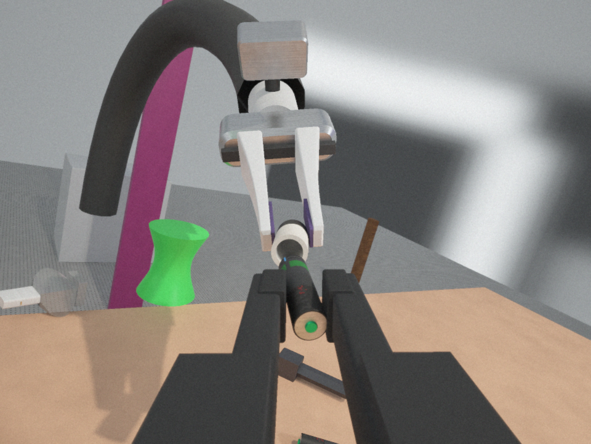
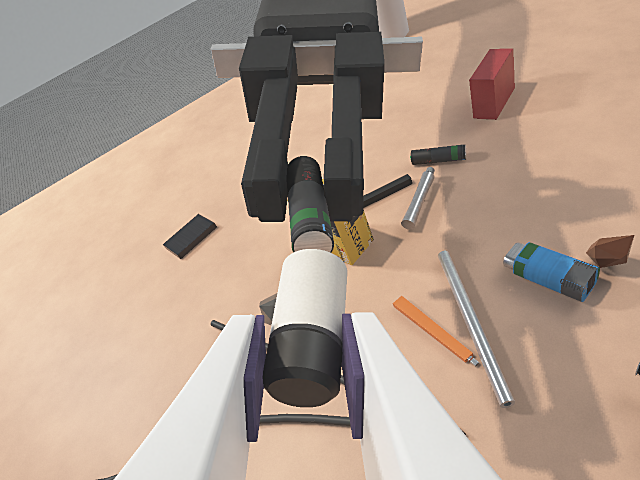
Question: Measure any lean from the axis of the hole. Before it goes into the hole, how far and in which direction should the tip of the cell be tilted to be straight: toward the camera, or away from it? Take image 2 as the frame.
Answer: 10° away from the camera

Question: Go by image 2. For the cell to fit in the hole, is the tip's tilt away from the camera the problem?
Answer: No

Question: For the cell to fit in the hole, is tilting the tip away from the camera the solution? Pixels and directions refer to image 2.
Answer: Yes

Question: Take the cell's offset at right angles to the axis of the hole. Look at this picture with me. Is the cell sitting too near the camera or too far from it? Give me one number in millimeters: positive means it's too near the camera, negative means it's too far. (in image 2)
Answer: -3.9 mm

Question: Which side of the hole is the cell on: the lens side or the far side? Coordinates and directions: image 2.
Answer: the far side

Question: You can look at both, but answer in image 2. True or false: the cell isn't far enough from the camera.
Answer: False

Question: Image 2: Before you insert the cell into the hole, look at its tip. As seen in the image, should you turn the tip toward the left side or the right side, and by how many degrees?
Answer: The left side, 10 degrees

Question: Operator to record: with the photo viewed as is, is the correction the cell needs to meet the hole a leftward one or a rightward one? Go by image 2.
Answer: Rightward

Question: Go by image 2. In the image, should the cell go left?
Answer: No

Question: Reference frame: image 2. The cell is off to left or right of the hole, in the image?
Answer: Left
